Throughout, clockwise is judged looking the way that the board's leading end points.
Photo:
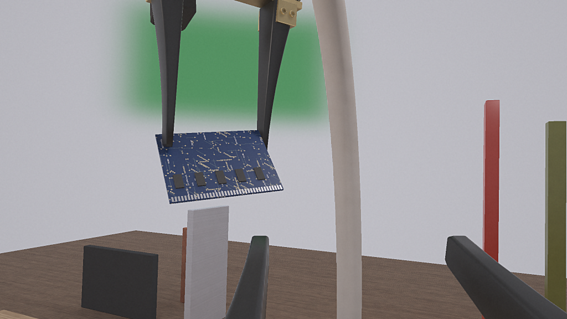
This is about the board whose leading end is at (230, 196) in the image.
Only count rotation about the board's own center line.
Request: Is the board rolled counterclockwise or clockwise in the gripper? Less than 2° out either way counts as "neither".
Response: Clockwise
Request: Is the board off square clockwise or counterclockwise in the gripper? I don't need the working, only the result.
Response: Clockwise
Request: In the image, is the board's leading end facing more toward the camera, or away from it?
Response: Toward
